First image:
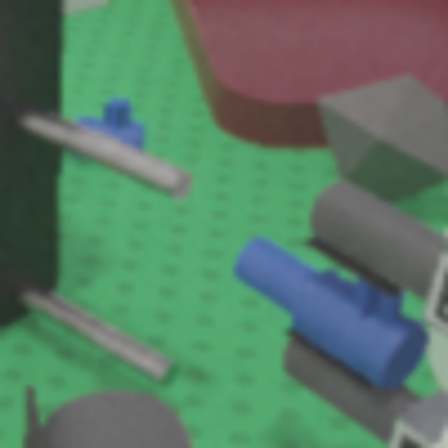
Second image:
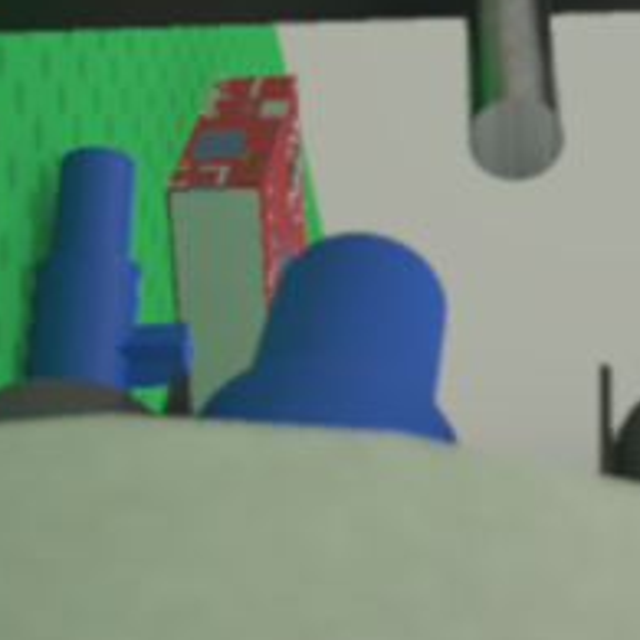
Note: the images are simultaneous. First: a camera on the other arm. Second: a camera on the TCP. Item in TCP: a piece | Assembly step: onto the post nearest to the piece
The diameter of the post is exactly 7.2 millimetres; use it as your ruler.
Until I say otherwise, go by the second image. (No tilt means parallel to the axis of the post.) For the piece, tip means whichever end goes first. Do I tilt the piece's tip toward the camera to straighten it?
Yes.
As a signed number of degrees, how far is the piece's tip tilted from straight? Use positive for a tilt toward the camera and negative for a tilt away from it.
-6°
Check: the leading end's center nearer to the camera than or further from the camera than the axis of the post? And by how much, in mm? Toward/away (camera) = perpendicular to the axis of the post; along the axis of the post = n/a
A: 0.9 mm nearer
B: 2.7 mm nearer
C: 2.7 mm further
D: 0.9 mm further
D
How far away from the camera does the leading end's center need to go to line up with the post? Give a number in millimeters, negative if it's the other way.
-0.9
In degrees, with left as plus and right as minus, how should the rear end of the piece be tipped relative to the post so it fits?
-4°
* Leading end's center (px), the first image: (250, 258)
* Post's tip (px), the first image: (182, 185)
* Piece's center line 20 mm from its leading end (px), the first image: (322, 304)
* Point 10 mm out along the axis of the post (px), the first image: (218, 201)
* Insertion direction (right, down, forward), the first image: [-0.65, -0.33, 0.68]
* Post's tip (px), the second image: (516, 140)
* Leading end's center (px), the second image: (360, 306)
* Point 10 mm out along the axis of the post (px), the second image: (521, 213)
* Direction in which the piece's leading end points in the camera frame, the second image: [-0.02, -0.36, 0.93]
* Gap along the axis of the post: 19.4 mm
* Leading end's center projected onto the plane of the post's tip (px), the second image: (371, 152)
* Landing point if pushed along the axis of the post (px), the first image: (181, 225)
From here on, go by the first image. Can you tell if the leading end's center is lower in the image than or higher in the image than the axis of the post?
Lower
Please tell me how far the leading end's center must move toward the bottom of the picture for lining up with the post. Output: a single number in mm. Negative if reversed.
-8.4
